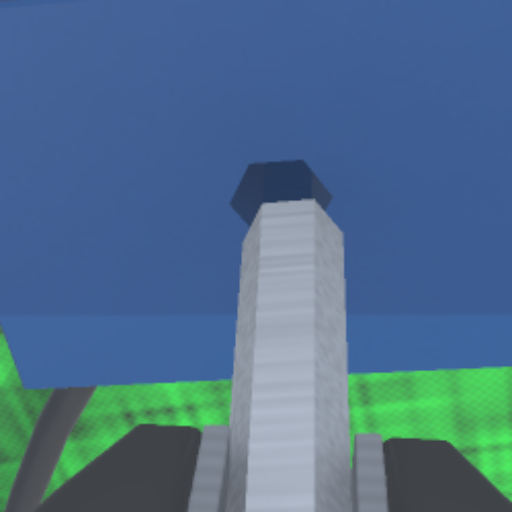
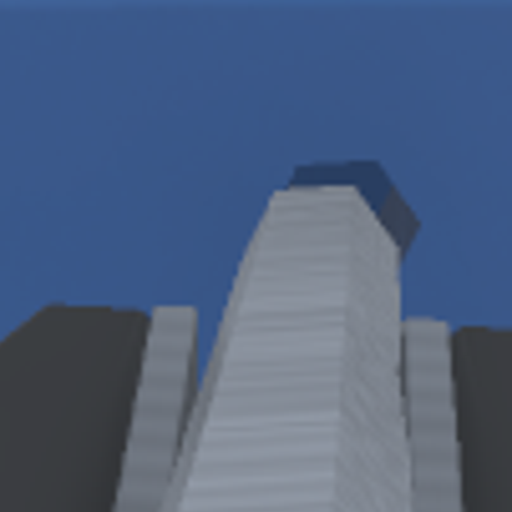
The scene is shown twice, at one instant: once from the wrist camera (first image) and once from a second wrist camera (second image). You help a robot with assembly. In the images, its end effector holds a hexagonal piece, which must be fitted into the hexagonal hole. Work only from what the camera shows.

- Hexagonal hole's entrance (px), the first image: [280, 200]
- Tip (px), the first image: [292, 237]
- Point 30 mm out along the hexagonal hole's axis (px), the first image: [268, 408]
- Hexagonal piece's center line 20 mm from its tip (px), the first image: [289, 378]
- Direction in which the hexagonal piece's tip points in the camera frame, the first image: [0.04, -0.71, 0.70]
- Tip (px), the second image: [319, 252]
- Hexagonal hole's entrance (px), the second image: [342, 229]
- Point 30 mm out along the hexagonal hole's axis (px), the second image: [340, 342]
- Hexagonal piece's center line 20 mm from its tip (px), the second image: [309, 330]
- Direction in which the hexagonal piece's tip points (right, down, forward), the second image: [0.08, -0.22, 0.97]
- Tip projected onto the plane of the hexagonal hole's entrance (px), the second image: [321, 232]
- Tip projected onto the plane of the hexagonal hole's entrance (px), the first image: [294, 198]
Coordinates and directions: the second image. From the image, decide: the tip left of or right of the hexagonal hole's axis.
Left
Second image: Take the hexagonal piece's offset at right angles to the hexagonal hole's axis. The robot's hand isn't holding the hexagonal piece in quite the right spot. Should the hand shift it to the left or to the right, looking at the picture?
It should shift it to the right.
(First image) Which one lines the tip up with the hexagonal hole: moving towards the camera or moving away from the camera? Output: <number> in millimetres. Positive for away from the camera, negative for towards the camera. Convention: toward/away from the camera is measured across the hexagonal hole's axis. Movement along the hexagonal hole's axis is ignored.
0.3
